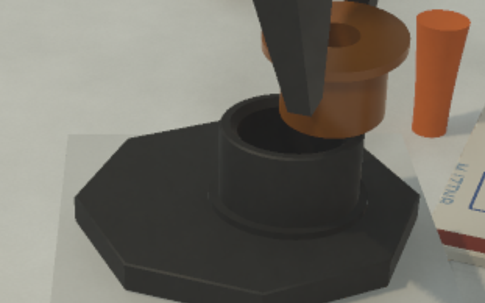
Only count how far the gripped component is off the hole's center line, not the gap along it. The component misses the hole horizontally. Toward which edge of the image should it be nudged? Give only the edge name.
left

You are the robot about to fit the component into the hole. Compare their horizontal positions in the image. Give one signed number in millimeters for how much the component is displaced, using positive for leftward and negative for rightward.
-7.9 mm

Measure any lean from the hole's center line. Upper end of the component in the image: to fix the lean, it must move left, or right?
right

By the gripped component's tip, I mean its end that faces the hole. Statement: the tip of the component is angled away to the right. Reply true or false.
true

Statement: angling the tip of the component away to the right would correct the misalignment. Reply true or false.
false

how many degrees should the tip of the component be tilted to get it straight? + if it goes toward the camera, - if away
+5.6°

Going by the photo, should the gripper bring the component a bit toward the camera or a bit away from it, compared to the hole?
A bit toward the camera, 5.4 mm.
